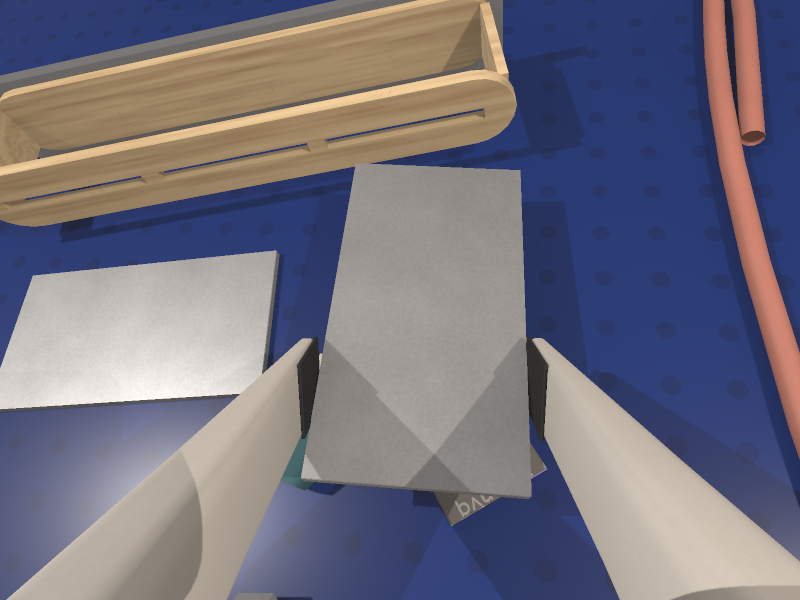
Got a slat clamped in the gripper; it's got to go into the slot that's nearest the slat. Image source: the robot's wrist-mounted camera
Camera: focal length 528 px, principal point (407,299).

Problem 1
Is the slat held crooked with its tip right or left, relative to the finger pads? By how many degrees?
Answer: right, 4°
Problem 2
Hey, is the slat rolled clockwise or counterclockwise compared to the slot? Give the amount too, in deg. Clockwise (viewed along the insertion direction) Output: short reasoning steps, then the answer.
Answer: Across its tip, its midline runs from (356,166) to (519,173)
Matched to the slot, that would run from (358,173) to (520,164)
So it's rolled about 8° clockwise
Final answer: clockwise, 8°
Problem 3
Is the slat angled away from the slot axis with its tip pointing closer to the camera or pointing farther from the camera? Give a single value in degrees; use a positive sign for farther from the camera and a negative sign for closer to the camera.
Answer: 3
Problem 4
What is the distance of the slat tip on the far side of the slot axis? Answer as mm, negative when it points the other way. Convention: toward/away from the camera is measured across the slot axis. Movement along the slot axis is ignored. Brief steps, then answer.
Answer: Tip at (437,169), slot at (404,129)
Gap along the axis ≈ 16.2 mm
Pushed straight in, it lands at (430,129)
Its miss has a component of 5.2 px farther from the camera
Scale that way ≈ 2.39 px/mm
Offset = 5.2 / 2.39 = 2.2 mm
Final answer: 2.2
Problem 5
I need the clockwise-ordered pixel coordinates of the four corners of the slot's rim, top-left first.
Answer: (324,139), (484,108), (484,118), (328,148)
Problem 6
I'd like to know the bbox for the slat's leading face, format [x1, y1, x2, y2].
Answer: [355, 162, 520, 176]
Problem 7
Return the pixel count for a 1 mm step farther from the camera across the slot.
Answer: 2.4
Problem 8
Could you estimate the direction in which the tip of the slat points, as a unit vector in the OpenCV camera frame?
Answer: [0.08, -0.86, 0.50]
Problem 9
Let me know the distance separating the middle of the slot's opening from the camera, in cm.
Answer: 17.2 cm
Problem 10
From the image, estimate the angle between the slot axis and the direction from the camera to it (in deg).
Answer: 45°
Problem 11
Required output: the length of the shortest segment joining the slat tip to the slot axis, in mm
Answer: 8.5 mm
